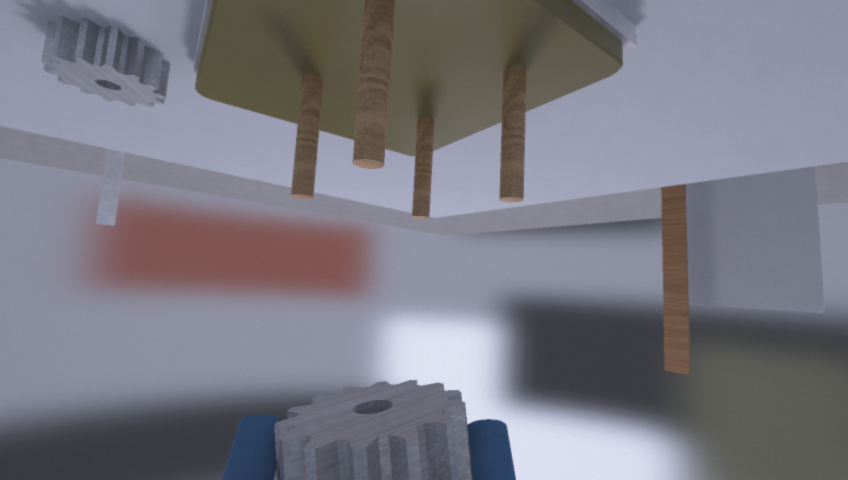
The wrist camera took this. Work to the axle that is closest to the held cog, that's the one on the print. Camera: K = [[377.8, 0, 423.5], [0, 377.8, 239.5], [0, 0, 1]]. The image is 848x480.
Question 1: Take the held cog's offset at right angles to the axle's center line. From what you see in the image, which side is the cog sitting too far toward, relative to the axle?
The right

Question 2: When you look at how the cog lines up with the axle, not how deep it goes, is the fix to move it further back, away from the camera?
Yes

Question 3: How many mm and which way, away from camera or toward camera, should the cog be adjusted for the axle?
12.2 mm away from the camera.

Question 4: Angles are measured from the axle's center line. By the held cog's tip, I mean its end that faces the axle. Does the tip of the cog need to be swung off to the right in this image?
Yes.
